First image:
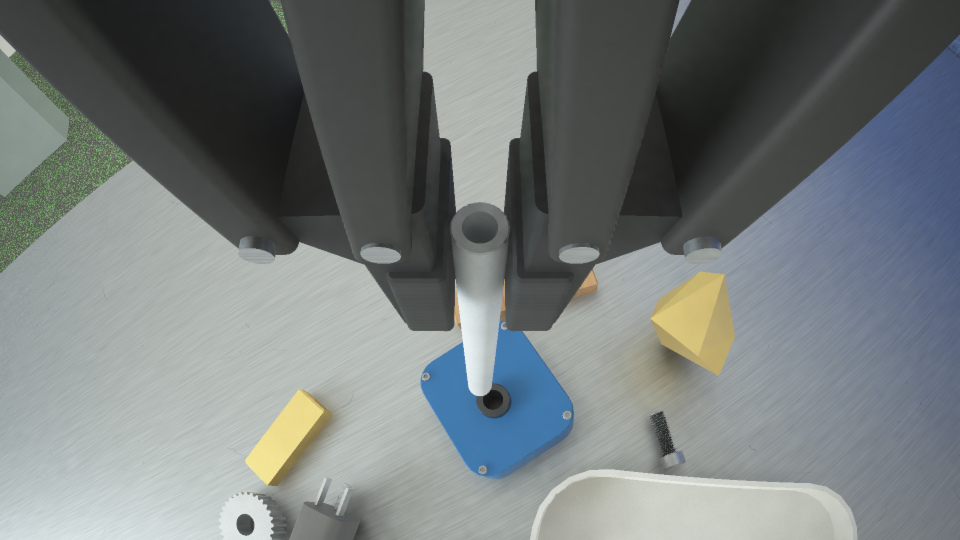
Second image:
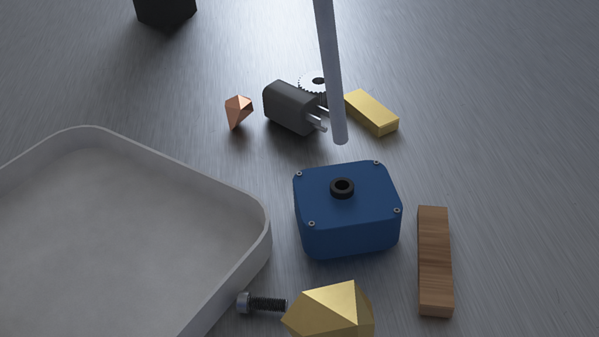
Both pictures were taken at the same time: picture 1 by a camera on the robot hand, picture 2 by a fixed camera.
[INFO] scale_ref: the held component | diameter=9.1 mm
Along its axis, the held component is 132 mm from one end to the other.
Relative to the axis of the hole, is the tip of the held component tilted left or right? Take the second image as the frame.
right
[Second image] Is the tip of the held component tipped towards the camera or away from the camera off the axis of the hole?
away
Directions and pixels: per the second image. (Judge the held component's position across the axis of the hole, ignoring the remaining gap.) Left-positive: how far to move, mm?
-1 mm
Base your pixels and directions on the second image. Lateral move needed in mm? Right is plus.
1 mm
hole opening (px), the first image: (492, 399)
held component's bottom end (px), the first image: (480, 384)
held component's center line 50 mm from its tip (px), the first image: (480, 354)
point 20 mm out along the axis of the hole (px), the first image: (486, 390)
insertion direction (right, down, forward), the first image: [0.17, 0.42, 0.89]
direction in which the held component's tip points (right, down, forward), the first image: [0.00, 0.38, 0.92]
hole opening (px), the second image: (342, 184)
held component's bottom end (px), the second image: (340, 139)
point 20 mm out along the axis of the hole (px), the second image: (342, 160)
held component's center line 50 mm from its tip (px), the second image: (332, 72)
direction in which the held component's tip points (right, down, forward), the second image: [0.15, 0.64, 0.75]
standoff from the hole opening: 36 mm
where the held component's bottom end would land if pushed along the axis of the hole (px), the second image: (340, 184)
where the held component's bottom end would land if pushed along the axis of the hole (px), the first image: (493, 402)
